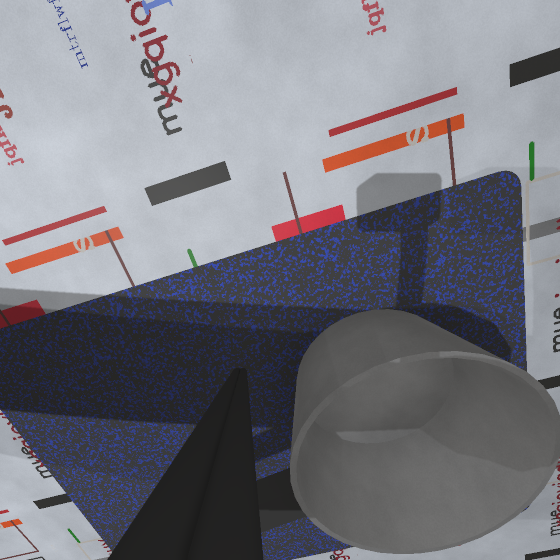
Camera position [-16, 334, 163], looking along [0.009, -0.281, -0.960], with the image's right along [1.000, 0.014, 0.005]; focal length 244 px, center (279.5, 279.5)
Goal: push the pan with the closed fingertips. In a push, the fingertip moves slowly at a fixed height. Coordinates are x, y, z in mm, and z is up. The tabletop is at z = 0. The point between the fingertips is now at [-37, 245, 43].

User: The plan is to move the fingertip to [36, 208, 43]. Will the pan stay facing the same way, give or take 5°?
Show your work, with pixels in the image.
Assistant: The push goes from [240, 371] to [359, 422].
In the image, it goes mostly right.
The center of mass is at [378, 412]. Projected to the push's height, it's at [388, 434].
The push's line passes through the center of mass.
Pushing right, through the center of mass, slides it with almost no turn.
Answer: Yes
